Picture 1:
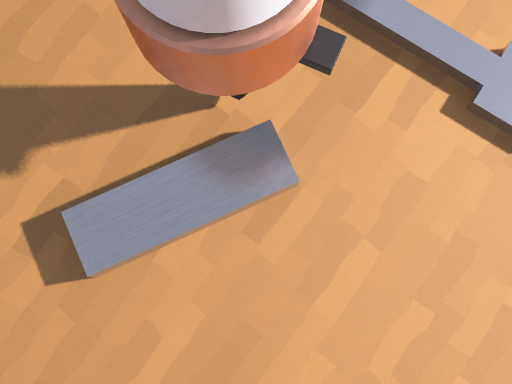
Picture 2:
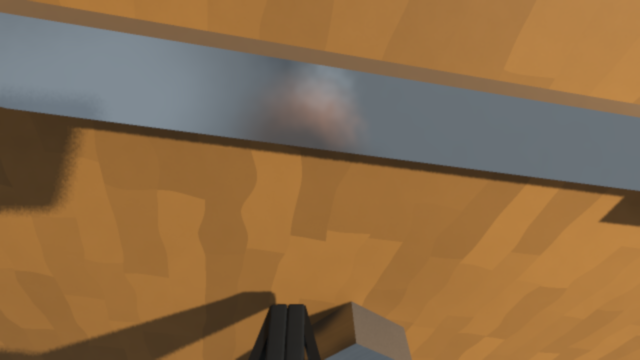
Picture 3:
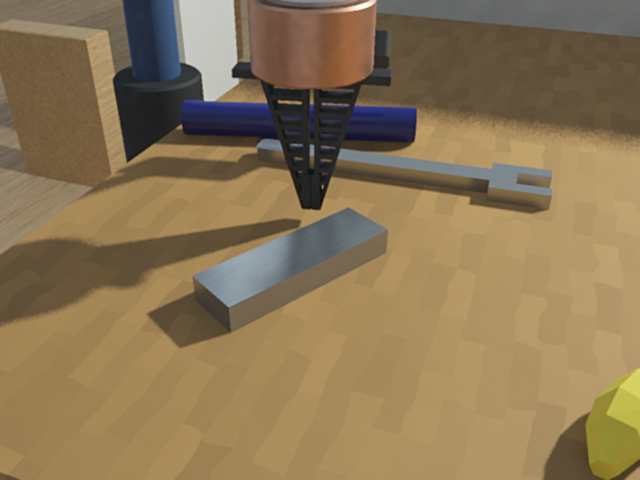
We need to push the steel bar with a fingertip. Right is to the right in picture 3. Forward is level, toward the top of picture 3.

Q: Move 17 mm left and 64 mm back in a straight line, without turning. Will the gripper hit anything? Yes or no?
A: Yes
